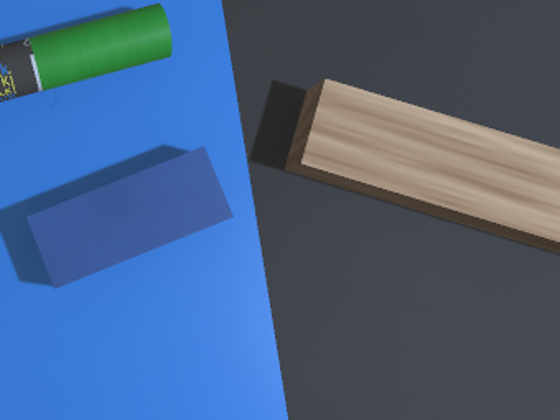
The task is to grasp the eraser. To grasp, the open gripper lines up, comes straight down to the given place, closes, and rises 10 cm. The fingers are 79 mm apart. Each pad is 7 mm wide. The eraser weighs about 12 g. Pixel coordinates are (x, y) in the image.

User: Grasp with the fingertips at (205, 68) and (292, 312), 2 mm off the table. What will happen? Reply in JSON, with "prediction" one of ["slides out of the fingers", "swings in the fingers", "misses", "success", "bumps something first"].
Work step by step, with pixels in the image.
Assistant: Way in: clear.
Between the pads: nothing. They close 7 mm to the side of it.
Answer: {"prediction": "misses"}
